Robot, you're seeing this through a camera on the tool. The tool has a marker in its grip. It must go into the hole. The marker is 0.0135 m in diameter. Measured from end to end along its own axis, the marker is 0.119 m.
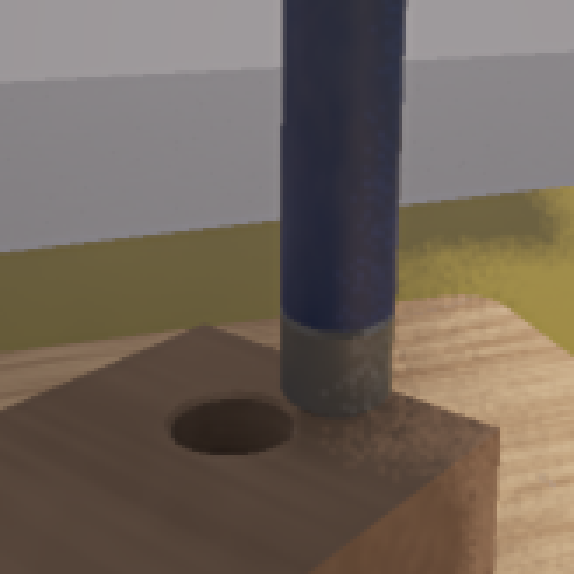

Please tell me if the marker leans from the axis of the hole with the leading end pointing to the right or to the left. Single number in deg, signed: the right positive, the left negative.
+0.6

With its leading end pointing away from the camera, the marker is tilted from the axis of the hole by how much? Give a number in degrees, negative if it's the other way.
+7.9

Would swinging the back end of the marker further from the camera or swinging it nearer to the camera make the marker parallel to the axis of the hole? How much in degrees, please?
Further, 7.9°

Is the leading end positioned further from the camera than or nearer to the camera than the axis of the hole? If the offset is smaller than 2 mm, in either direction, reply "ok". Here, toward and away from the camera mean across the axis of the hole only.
ok

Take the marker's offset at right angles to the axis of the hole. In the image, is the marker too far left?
No

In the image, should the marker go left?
Yes
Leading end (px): (336, 389)
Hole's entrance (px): (233, 421)
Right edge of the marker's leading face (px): (384, 388)
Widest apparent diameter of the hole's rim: 123 px
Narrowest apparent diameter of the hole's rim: 58 px
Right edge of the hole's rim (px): (294, 421)
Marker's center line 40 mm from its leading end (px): (342, 72)
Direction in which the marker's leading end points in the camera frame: [-0.03, 0.96, 0.29]
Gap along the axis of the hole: 3.7 mm
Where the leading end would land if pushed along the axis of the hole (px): (335, 418)
